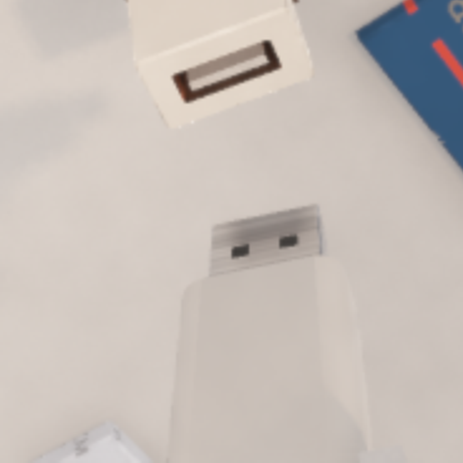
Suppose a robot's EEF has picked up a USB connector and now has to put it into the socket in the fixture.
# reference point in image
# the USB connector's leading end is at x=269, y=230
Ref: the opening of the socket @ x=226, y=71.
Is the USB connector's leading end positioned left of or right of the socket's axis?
Right
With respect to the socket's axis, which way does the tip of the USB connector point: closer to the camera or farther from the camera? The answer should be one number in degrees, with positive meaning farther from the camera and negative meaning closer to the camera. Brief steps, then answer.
Tip at x=269, y=230
20 mm back along its center line: x=270, y=364
If it were straight, that would be at x=306, y=393
The difference has a component of 29.7 px closer to the camera
At about 6.55 px/mm, that's 29.7 / 6.55 = 4.5 mm
Its tail end leans asin(4.5 / 20) = 13° that way, so its tip points farther from the camera
Final answer: 13
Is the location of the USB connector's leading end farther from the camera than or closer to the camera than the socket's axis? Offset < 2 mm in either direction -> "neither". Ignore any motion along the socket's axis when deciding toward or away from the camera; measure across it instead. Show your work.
Tip at x=269, y=230, socket at x=226, y=71
Gap along the axis ≈ 15.6 mm
Pushed straight in, it lands at x=246, y=130
Its miss has a component of 62.0 px farther from the camera
Scale that way ≈ 6.23 px/mm
Offset = 62.0 / 6.23 = 10.0 mm
Final answer: Farther
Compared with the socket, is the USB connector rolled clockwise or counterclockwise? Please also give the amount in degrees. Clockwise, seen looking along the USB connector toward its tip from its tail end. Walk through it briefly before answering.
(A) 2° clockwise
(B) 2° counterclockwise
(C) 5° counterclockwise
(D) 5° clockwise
Across its tip, its midline runs from x=216, y=240 to x=322, y=219
Matched to the socket, that would run from x=218, y=244 to x=320, y=215
So it's rolled about 5° clockwise
Final answer: D
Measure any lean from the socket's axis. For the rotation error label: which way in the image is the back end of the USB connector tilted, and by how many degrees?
Left, 8°
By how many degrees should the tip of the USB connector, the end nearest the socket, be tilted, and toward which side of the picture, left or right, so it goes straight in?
8° to the left
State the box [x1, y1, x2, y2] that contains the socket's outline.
[170, 38, 282, 104]
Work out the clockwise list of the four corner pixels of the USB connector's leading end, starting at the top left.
x=211, y=224, x=317, y=202, x=326, y=236, x=221, y=257
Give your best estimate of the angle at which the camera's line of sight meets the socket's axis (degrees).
41°
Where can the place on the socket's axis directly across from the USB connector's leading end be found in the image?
x=248, y=168
